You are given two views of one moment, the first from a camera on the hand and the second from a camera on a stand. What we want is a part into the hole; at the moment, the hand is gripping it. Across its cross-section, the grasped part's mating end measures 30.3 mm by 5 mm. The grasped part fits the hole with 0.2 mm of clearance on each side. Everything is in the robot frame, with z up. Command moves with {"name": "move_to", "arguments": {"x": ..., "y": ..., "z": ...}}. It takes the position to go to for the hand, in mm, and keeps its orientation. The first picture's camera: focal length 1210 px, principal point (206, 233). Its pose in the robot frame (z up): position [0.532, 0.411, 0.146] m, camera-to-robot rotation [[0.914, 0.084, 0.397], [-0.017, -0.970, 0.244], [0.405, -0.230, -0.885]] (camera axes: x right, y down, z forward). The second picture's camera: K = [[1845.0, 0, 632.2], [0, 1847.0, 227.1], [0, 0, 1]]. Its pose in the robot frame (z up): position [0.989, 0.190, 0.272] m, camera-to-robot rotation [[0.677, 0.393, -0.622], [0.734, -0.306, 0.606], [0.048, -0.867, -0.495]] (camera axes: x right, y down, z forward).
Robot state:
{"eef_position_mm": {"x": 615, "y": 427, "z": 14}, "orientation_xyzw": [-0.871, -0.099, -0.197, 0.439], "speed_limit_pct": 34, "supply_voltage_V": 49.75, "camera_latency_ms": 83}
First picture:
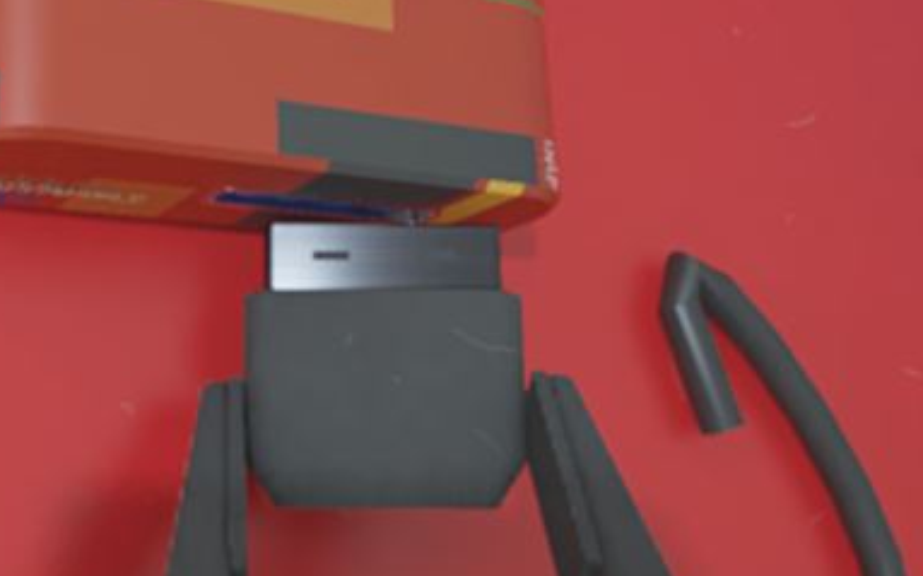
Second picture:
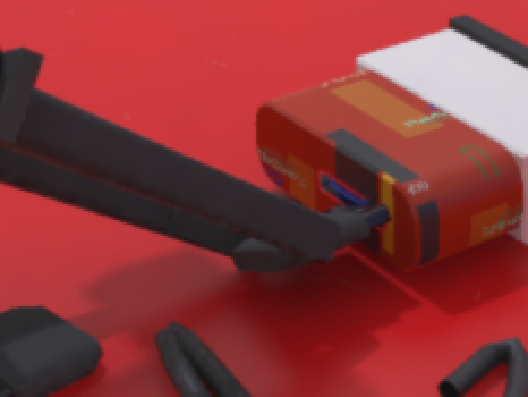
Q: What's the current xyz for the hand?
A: {"x": 615, "y": 427, "z": 14}
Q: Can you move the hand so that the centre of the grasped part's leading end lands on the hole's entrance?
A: {"name": "move_to", "arguments": {"x": 607, "y": 429, "z": 14}}
